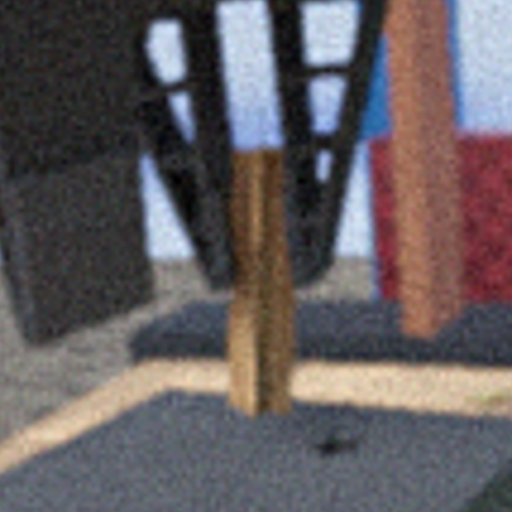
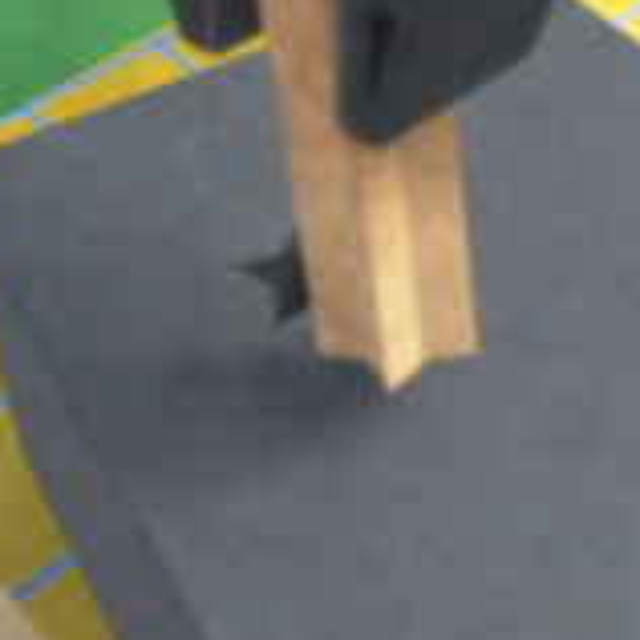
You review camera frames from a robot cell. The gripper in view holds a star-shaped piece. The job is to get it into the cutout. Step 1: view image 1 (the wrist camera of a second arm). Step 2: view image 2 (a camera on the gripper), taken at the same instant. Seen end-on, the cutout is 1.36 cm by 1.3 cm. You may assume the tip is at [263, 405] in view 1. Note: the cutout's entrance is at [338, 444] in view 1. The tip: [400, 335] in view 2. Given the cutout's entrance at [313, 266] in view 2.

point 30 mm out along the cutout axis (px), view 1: [324, 288]
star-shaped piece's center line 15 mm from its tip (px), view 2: [380, 180]
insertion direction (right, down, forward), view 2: [0.03, 0.81, 0.58]
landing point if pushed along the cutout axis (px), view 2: [402, 387]
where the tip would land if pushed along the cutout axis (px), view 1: [267, 435]
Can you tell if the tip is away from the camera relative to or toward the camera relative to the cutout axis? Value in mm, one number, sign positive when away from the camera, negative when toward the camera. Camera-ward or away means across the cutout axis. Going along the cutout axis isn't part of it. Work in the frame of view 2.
-15
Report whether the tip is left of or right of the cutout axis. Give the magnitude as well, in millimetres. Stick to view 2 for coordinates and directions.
right, 7 mm
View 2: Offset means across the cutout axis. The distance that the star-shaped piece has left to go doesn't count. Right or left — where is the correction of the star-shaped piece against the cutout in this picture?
Left
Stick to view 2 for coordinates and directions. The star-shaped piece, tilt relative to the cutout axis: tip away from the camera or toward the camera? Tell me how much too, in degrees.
toward, 8 degrees
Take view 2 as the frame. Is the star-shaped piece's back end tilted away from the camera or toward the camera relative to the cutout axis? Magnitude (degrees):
away, 8 degrees
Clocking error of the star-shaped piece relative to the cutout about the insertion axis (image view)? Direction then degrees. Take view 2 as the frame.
CCW 16 deg
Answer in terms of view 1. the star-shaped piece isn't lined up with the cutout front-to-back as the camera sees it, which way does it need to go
forward, toward the camera
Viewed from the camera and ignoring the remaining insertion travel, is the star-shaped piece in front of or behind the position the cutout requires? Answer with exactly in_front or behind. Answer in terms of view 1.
behind
